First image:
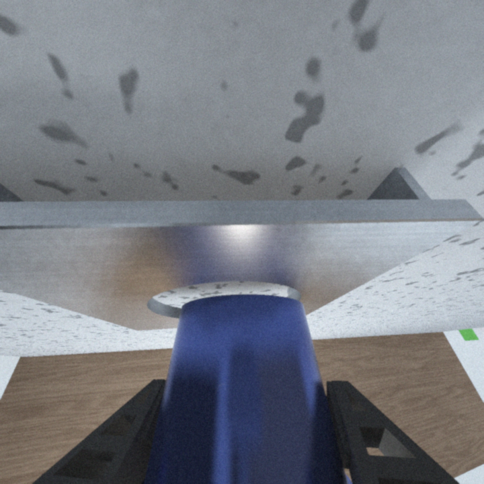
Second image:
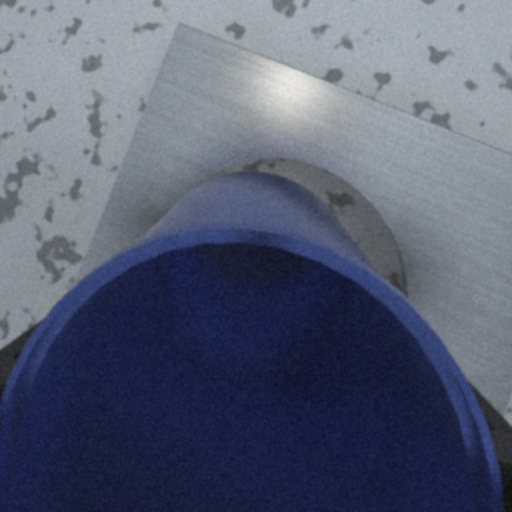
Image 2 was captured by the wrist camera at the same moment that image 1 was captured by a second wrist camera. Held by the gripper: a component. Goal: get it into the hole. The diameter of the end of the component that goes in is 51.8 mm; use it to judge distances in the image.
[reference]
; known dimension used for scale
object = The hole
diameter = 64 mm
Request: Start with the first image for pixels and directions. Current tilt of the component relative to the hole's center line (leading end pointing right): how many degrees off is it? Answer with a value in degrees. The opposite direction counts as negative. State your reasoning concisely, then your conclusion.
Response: Leading end at (242, 309)
30 mm back along its center line: (244, 397)
If it were straight, that would be at (248, 397)
The difference has a component of 4.5 px left
At about 2.79 px/mm, that's 4.5 / 2.79 = 1.6 mm
Its back end leans asin(1.6 / 30) = 3° that way, so its leading end points right
Answer: 3

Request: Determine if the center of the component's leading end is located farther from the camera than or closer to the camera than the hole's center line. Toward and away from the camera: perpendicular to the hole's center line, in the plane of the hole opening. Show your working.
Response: The first image: leading end at (242, 309), hole at (227, 306)
The second image: leading end at (252, 275), hole at (276, 286)
Let g be the gap along the axis, d the offset away from the first image's camera, and s the offset to the right in the first image
s ≈ 6.7 mm
In the first image it looks 1.7 mm out along the axis: 0.98 g + 0.22 d - 0.01 s = 1.7
In the second image it looks -1.5 mm out along the axis: 0.46 g - 0.86 d - 0.23 s = -1.5
Solving: g = 1.6 mm, d = 0.8 mm
Answer: Farther

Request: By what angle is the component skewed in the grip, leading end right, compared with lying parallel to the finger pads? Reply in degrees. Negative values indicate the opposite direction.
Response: 0

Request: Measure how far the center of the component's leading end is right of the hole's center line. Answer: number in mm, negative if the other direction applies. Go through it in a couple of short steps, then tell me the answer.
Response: Leading end at (242, 309), hole at (227, 306)
Gap along the axis ≈ 1.6 mm
Pushed straight in, it lands at (242, 306)
Its miss has a component of 15.3 px right
Scale that way ≈ 2.26 px/mm
Offset = 15.3 / 2.26 = 6.8 mm
Answer: 6.8

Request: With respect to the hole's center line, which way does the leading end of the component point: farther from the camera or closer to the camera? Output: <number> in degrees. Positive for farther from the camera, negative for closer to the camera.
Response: -1
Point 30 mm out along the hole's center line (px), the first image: (229, 393)
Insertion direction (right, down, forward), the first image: [-0.07, -0.85, 0.52]
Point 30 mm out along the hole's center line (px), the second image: (270, 377)
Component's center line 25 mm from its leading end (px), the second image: (246, 344)
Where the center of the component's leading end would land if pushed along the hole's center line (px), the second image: (252, 272)
